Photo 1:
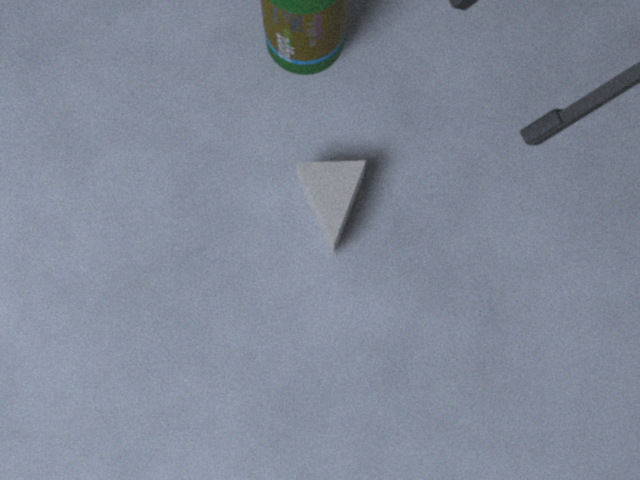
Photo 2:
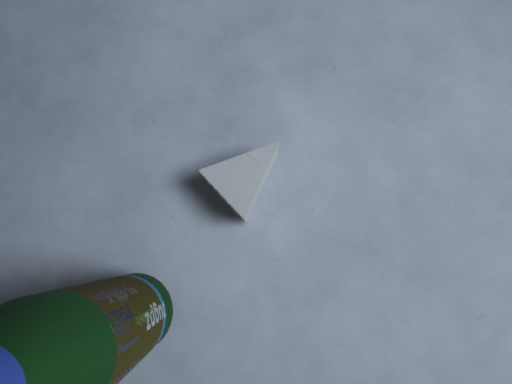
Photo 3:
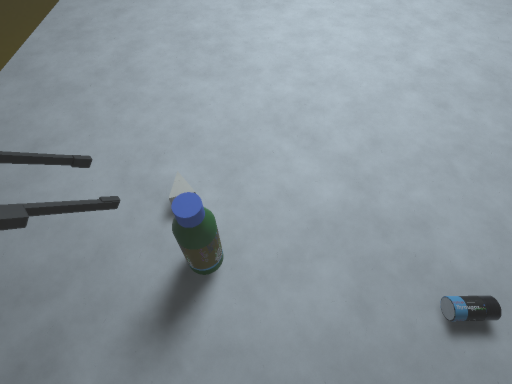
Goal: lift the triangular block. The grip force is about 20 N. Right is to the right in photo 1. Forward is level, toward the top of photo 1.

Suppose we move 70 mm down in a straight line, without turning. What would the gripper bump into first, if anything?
Nothing
